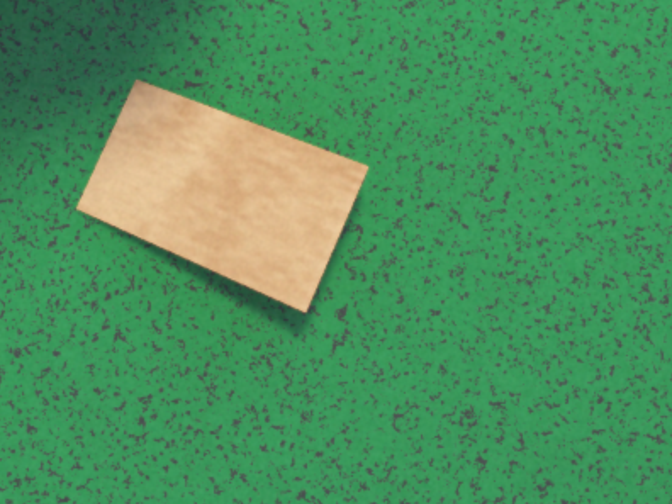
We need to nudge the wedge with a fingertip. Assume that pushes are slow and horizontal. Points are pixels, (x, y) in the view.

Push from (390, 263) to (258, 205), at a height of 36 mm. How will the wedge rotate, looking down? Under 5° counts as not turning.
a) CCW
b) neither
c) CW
b
